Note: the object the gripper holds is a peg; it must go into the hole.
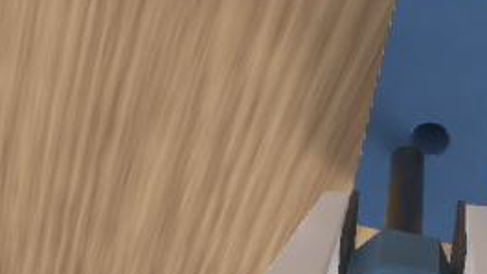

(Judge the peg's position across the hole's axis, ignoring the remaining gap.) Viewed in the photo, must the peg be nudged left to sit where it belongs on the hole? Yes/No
No

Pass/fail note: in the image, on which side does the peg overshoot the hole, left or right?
Left

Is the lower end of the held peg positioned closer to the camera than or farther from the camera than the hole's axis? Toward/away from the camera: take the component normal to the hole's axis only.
Farther

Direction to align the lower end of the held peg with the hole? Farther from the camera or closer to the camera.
Closer
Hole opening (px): [430, 139]
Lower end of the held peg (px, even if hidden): [407, 158]
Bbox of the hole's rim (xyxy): [411, 123, 448, 155]
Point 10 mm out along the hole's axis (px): [427, 171]
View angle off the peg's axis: 35.5°
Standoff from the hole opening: 1.5 mm
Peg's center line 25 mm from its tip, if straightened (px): [398, 247]
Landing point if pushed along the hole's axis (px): [408, 154]
